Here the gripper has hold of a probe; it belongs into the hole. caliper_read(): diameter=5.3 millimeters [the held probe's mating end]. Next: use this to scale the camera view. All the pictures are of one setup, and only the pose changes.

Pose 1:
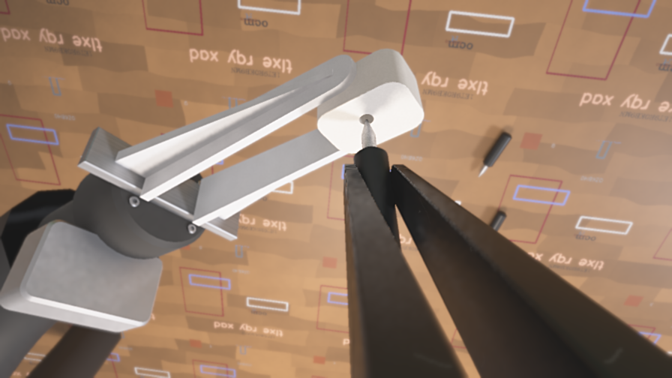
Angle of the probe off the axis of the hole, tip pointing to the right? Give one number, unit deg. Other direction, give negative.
0
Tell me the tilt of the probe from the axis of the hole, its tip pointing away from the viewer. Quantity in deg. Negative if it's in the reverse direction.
0
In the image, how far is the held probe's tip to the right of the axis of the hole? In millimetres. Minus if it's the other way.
0.0
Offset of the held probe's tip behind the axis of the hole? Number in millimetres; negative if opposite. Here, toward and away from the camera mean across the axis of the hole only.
0.0
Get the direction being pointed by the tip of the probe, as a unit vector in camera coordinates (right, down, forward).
[-0.04, -0.82, 0.57]
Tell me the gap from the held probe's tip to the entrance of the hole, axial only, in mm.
0.1

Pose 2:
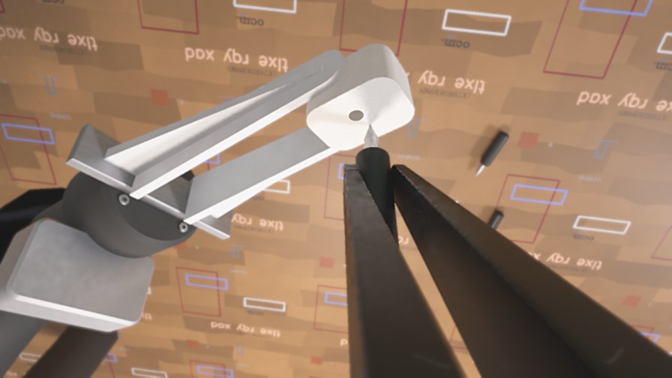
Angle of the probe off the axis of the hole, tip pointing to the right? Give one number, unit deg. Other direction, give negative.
2
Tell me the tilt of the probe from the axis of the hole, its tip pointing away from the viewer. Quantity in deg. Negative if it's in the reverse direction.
6
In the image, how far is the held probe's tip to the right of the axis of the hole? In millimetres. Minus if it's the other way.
4.7
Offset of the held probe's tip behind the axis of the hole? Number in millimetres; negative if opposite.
5.6
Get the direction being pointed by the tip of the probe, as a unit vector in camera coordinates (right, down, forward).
[0.01, -0.76, 0.65]
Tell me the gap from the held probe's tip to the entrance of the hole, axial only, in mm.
0.2

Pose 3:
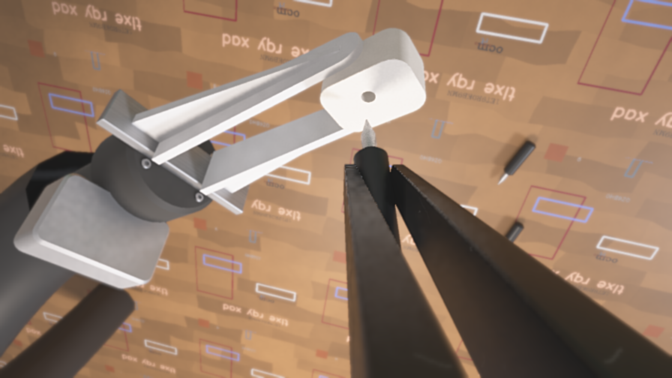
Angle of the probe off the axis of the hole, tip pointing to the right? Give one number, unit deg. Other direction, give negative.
-7
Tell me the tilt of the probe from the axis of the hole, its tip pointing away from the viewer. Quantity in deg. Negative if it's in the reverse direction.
-1
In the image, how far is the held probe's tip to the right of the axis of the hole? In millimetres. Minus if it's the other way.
-0.3
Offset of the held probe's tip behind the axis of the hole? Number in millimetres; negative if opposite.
3.4
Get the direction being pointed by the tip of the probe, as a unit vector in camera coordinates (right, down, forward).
[-0.04, -0.82, 0.57]
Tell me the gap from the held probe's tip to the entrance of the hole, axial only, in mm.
8.5

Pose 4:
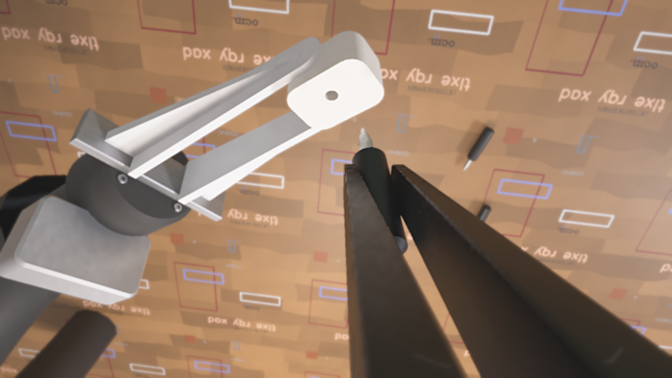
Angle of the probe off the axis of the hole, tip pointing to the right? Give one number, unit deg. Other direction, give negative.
-3
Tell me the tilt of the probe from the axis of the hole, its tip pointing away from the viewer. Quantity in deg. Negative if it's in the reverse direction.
9
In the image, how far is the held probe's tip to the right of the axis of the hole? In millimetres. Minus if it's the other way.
11.1
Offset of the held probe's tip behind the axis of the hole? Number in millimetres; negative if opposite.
1.0
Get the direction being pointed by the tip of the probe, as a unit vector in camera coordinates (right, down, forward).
[-0.07, -0.72, 0.69]
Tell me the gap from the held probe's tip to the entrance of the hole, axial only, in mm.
18.7

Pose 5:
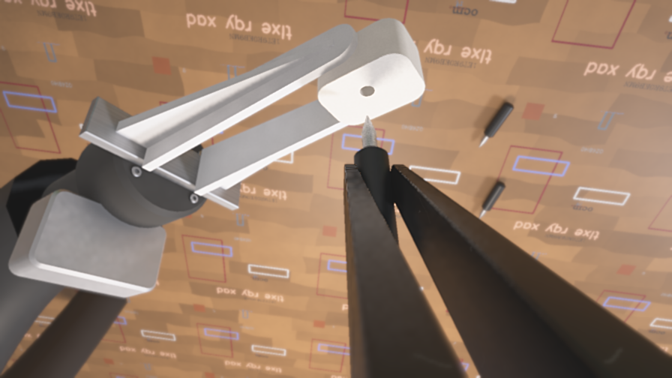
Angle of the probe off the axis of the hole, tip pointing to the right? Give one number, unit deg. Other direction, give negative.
0
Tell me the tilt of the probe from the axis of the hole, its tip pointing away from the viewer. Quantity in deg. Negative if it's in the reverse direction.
0
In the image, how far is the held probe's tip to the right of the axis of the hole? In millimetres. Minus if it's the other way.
-0.8
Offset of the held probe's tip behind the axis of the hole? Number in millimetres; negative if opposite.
3.4
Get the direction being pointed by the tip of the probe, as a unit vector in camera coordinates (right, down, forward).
[-0.03, -0.87, 0.50]
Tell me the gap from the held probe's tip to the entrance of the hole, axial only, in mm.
8.8

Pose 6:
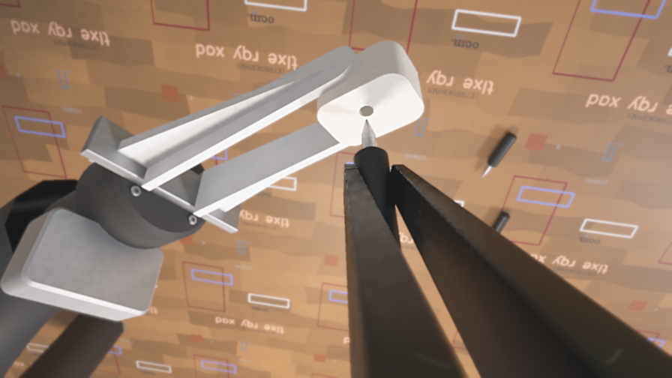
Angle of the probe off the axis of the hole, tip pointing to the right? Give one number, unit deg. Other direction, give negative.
-1
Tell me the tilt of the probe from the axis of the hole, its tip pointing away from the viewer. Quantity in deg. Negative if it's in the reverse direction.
0
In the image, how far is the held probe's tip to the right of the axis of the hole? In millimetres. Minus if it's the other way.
-0.2
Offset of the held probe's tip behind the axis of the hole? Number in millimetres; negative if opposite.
1.6
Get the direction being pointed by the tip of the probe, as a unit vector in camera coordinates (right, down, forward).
[-0.04, -0.82, 0.57]
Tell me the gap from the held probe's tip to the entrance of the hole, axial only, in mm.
2.7

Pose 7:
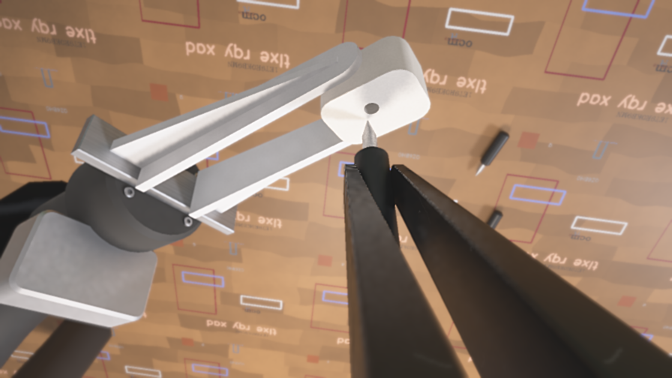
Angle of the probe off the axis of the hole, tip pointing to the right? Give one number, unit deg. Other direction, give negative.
1
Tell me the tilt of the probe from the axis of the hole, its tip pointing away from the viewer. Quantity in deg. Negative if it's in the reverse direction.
2
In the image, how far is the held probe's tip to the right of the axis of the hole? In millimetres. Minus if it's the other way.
-1.9
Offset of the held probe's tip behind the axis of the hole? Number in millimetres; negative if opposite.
5.2
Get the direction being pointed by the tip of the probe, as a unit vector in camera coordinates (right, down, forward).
[-0.02, -0.81, 0.59]
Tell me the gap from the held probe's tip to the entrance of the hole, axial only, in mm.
0.8

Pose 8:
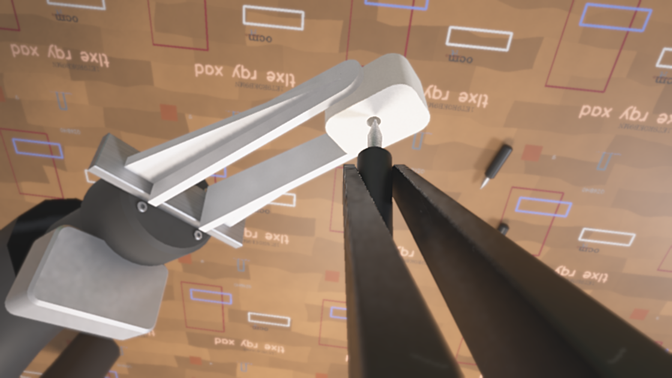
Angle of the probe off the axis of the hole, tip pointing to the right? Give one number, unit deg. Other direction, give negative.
7
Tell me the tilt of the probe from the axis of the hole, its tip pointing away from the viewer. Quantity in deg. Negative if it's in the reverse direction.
-2
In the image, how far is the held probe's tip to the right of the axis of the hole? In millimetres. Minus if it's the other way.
0.6
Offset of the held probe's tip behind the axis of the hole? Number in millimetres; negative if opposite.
-2.5
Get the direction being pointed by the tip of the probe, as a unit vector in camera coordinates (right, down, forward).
[0.07, -0.82, 0.56]
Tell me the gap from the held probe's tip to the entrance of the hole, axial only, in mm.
1.7
